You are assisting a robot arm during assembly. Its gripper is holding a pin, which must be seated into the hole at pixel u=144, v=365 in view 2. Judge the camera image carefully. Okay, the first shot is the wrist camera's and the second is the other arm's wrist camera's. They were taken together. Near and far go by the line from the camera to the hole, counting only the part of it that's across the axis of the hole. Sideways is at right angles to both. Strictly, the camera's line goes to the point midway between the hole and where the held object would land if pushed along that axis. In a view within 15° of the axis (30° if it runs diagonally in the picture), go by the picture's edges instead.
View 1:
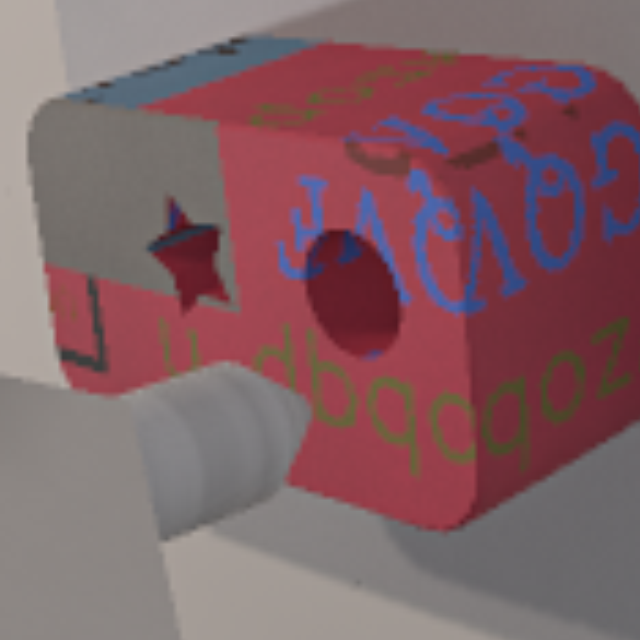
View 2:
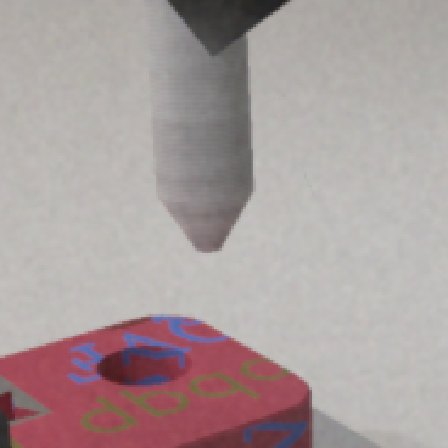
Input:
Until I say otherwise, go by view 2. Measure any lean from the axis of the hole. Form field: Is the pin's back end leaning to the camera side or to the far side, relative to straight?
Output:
The back end leans 7° to the far side.

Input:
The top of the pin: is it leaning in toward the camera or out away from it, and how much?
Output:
Out away from the camera, 7 degrees

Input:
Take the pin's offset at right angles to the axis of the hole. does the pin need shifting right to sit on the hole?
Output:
no

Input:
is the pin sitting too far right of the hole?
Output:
yes
